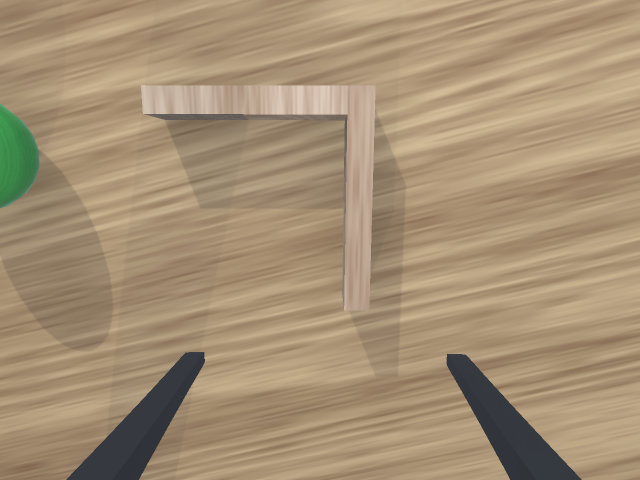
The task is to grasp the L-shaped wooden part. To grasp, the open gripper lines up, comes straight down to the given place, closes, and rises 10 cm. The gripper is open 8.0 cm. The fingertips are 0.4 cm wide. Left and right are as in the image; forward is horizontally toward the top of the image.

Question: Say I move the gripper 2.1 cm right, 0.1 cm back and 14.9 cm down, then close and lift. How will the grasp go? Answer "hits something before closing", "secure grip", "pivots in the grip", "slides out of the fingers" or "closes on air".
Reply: secure grip

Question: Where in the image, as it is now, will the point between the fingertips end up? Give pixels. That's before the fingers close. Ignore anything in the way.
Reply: (355, 258)

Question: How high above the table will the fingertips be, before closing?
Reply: 1.3 cm

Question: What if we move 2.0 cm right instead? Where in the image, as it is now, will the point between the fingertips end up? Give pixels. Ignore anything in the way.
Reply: (386, 358)

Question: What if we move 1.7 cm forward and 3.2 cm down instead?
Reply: (325, 280)

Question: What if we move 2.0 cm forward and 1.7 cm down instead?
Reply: (325, 284)

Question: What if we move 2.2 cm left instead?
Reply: (257, 357)
